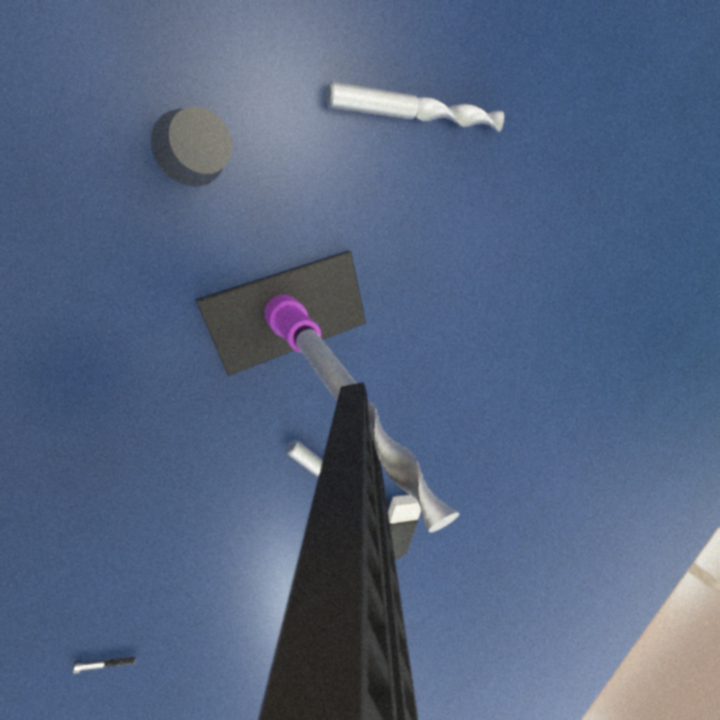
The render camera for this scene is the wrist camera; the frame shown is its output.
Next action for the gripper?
Swing the gripped object's back end 3° left and 11° up in the image, pivoting on its leading end. Then guide it straight in.
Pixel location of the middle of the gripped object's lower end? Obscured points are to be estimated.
[306, 338]
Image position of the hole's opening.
[305, 337]
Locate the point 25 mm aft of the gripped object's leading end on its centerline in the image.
[330, 370]
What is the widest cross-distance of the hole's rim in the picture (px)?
23
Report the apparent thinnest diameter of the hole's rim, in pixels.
21
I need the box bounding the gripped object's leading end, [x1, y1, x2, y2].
[297, 330, 315, 346]
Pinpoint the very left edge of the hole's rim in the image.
[293, 338]
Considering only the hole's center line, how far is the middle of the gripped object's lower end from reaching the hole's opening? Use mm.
1.8 mm
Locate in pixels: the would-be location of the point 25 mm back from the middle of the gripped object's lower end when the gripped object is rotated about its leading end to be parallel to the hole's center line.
[326, 360]
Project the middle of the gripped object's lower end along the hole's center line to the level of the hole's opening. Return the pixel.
[305, 337]
